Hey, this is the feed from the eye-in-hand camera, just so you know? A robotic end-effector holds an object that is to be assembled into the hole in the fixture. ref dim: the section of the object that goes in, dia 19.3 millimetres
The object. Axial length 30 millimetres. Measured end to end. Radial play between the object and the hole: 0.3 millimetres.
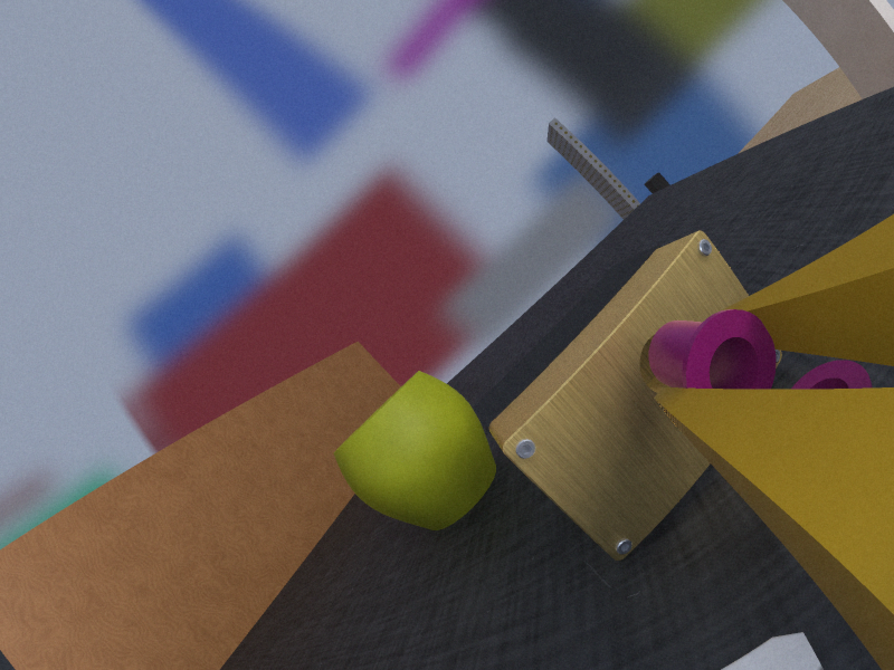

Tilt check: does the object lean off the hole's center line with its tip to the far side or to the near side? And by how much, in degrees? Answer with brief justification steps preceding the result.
If it were straight, the object would be seen about 36° from end-on
It's seen about 28° from end-on
Its back end leans 36 - 28 = 8° to the near side, so its tip points to the far side
=> Far side, 8°
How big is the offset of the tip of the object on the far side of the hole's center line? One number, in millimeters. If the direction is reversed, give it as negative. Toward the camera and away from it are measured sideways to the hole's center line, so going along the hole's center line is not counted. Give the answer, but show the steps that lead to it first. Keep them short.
Tip at (677, 353), hole at (665, 362)
Gap along the axis ≈ 12.0 mm
Pushed straight in, it lands at (656, 353)
Its miss has a component of 9.1 px to the near side
Scale that way ≈ 2.52 px/mm
Offset = 9.1 / 2.52 = 3.6 mm
=> -3.6
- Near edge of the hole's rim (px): (639, 361)
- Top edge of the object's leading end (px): (680, 320)
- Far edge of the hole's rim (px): (688, 363)
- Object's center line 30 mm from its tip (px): (734, 369)
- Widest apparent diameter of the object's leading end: 67 px
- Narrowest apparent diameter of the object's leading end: 56 px
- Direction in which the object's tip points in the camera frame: [0.11, -0.08, 0.99]
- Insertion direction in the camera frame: [-0.05, 0.02, 1.00]
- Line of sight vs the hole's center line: 34°
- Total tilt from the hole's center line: 11°
